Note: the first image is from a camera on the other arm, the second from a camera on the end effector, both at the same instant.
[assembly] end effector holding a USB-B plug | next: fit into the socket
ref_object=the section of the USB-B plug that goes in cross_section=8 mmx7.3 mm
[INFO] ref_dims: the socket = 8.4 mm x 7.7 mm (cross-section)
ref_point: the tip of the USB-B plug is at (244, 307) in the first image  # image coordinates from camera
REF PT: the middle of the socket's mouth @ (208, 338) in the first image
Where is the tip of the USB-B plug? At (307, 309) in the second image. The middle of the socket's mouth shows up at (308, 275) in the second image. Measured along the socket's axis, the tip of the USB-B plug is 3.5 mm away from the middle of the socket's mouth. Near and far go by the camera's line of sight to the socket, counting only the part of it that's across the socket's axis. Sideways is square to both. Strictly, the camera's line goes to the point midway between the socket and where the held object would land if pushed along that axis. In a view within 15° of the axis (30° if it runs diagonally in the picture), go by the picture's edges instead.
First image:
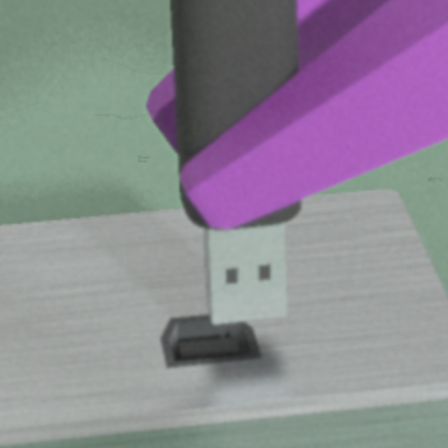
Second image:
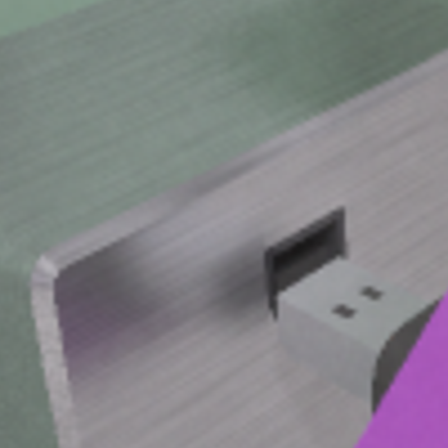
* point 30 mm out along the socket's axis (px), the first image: (200, 91)
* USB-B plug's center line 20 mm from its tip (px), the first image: (237, 135)
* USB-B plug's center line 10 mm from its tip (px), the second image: (397, 358)
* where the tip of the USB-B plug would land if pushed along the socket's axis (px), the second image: (277, 296)
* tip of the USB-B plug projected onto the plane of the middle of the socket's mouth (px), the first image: (244, 333)
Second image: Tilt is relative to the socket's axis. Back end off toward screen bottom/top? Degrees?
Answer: Toward screen bottom, 5°
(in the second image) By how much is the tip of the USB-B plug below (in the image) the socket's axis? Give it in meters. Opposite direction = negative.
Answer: 0.003
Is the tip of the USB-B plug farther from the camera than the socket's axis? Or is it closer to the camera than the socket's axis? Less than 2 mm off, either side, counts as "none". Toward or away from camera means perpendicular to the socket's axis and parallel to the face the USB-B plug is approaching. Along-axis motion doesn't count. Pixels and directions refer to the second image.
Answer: closer
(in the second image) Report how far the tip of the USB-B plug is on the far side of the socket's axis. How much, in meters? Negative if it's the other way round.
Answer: -0.003
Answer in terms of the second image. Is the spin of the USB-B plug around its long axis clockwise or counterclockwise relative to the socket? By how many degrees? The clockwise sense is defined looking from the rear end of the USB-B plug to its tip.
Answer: 1 deg counterclockwise
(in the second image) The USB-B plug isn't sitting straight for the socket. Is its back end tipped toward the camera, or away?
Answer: Away
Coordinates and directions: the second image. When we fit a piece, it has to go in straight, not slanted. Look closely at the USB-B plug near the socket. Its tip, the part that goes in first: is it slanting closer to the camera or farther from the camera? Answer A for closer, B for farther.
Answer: A
